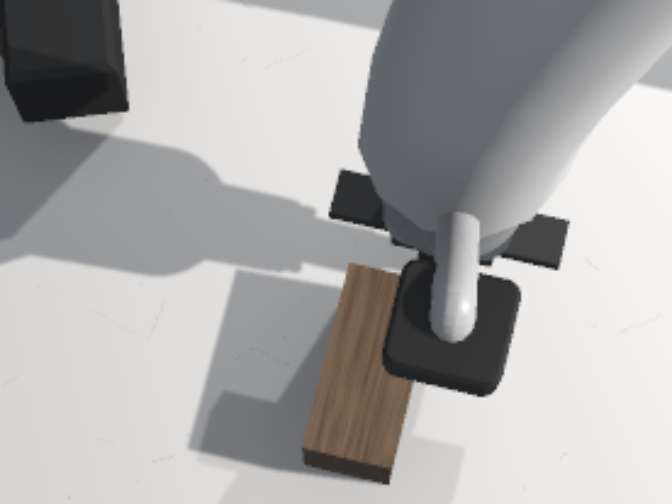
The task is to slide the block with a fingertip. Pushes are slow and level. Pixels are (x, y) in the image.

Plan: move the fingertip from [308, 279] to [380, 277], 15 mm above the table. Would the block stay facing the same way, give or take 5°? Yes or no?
No
